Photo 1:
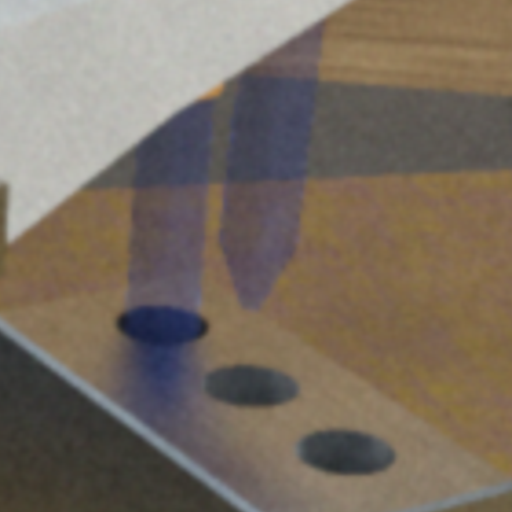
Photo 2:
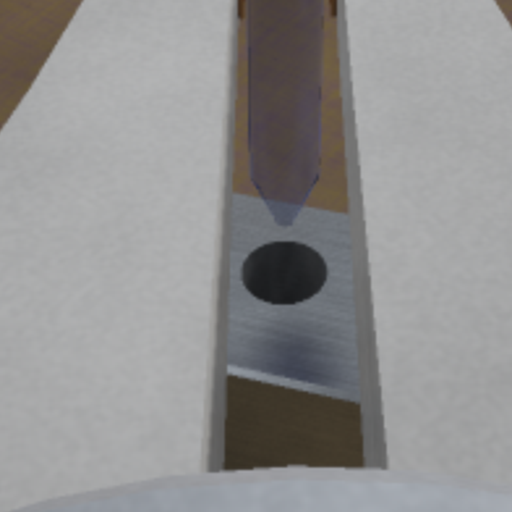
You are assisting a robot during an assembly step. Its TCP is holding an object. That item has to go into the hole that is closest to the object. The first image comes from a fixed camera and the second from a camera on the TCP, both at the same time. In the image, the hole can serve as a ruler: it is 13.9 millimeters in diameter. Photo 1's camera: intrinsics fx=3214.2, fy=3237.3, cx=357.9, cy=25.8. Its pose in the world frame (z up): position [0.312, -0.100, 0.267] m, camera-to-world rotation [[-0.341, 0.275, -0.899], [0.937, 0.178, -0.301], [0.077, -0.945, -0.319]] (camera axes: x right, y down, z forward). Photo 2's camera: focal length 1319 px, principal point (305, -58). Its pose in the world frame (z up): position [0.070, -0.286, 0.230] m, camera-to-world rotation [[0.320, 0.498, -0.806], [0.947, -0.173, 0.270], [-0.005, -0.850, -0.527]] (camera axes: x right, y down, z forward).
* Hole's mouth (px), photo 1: (250, 386)
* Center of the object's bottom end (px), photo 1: (250, 307)
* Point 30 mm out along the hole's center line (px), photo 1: (264, 186)
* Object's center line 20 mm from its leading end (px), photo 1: (266, 171)
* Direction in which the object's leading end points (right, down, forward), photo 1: [-0.12, 0.95, 0.29]
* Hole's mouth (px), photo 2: (284, 272)
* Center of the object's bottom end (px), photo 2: (284, 220)
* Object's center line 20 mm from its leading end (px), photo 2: (284, 115)
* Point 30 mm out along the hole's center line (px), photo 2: (281, 126)
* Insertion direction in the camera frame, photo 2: [0.00, 0.85, 0.53]
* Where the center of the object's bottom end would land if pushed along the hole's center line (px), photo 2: (285, 279)
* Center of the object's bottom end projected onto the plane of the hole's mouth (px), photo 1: (244, 389)
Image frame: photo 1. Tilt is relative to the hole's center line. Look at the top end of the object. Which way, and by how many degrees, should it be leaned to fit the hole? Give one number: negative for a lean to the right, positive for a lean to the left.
+2°
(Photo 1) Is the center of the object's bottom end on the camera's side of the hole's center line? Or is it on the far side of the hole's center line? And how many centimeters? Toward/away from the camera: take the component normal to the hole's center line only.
0.14 cm to the camera's side
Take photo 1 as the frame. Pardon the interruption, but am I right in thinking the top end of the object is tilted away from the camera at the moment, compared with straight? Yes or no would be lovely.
Yes
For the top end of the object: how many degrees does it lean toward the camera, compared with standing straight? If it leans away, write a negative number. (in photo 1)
-2°
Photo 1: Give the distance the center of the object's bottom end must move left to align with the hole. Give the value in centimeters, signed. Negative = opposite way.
-0.08
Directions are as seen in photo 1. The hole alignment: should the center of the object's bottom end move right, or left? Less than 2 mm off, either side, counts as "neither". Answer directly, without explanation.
neither
